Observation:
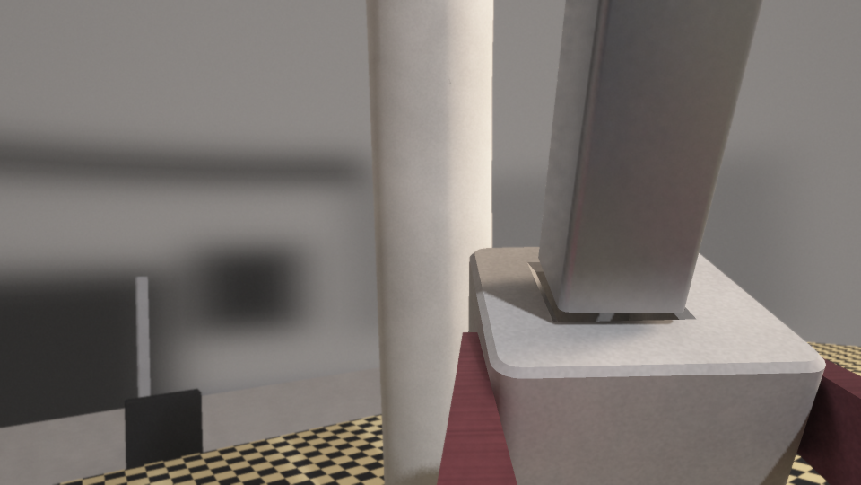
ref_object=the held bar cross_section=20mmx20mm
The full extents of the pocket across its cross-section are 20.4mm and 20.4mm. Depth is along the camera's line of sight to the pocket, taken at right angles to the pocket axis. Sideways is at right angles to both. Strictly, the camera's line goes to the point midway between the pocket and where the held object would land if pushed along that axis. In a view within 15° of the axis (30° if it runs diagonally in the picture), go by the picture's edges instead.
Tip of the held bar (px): (604, 280)
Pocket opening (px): (602, 287)
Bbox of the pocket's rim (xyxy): [535, 263, 683, 317]
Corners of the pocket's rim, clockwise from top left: (535, 265), (637, 263), (683, 314), (560, 317)
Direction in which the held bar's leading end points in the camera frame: [0.00, 0.90, 0.44]
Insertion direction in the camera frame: [0.02, 0.92, 0.39]
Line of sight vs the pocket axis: 64°
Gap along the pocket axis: 3.4 mm
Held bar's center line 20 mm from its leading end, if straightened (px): (618, 168)
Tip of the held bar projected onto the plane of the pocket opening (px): (602, 298)
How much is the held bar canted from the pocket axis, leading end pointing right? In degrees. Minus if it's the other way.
-2
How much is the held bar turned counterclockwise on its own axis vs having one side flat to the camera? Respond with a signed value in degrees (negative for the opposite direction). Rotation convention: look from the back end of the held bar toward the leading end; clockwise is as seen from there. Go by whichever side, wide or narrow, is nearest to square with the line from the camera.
21
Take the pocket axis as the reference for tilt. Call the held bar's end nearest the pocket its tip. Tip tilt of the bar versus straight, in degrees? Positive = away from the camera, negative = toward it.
+2°
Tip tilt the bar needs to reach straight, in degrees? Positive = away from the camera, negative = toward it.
-2°
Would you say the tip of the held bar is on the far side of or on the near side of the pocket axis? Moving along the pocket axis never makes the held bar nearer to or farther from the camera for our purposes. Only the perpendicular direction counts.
Near side
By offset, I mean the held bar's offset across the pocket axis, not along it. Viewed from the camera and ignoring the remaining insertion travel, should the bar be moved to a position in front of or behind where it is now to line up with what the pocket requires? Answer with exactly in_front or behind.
behind
